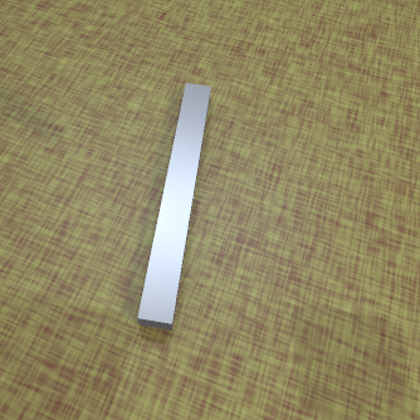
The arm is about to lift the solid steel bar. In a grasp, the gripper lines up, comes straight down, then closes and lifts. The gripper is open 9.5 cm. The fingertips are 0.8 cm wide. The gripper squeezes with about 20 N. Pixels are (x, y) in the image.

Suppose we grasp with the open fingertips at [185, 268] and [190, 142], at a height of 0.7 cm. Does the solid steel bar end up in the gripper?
No.
